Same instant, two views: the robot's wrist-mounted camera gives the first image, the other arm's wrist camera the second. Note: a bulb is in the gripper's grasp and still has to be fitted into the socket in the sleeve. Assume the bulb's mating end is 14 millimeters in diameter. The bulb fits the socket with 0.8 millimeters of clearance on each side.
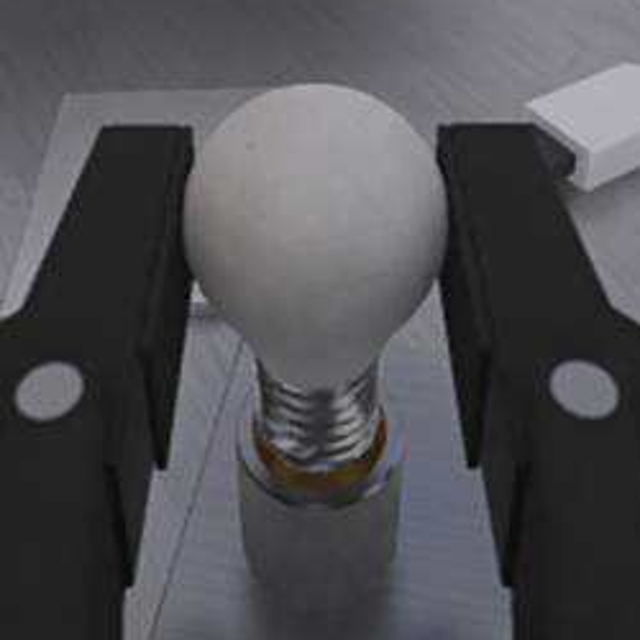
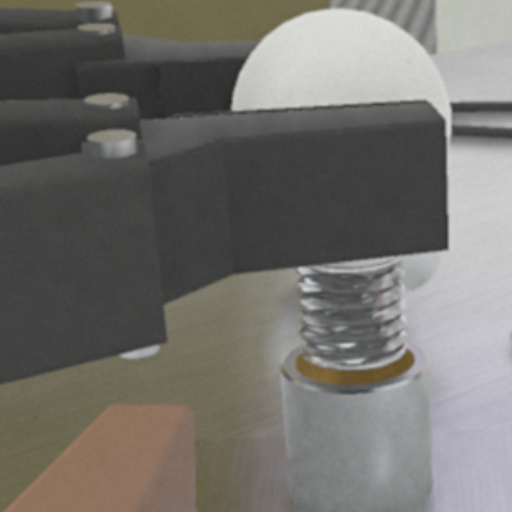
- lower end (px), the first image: [318, 419]
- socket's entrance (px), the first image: [319, 426]
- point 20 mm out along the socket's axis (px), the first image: [318, 299]
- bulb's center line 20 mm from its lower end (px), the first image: [316, 291]
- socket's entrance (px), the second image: [355, 360]
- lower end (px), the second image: [354, 351]
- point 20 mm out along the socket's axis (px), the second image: [347, 213]
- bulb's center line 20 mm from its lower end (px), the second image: [346, 202]
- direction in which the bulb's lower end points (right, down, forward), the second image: [-0.01, 0.90, 0.43]
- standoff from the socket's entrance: 1.3 mm
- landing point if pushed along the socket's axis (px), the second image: [354, 360]
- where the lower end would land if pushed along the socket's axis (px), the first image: [318, 427]
